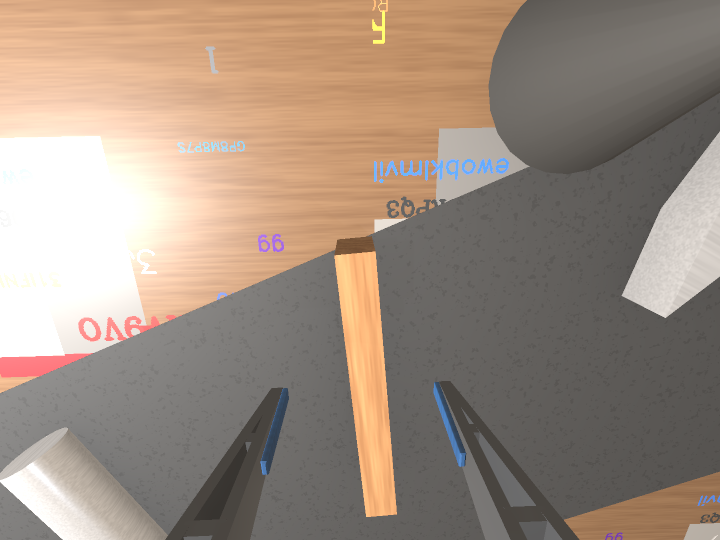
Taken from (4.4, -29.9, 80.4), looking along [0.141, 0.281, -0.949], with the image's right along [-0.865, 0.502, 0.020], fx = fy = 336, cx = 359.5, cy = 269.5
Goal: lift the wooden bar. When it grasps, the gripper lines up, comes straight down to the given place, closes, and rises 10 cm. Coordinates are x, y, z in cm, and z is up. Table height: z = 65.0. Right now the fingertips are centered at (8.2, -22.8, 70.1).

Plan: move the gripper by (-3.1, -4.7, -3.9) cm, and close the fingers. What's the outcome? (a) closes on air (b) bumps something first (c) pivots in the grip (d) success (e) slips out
a
